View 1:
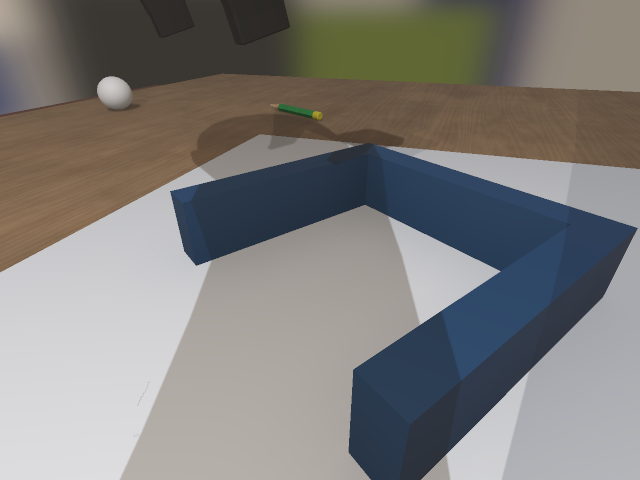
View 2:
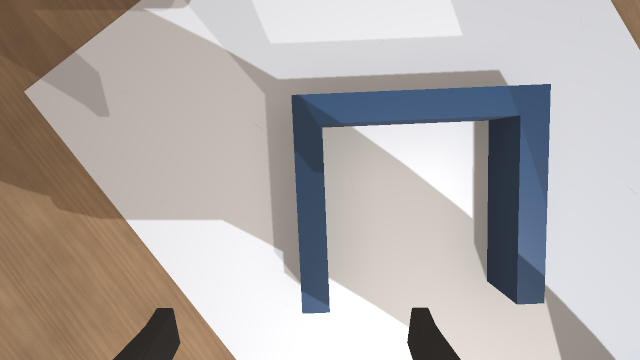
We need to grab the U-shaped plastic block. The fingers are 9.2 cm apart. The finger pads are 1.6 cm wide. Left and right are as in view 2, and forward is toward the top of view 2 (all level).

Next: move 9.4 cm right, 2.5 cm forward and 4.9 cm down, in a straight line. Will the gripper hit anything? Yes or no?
No

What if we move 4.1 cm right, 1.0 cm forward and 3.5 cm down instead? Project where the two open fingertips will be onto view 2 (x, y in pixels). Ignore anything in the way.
(288, 268) and (470, 268)

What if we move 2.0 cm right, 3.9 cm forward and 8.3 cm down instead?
(262, 196) and (404, 196)

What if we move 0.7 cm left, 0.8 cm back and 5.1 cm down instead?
(207, 288) and (370, 287)
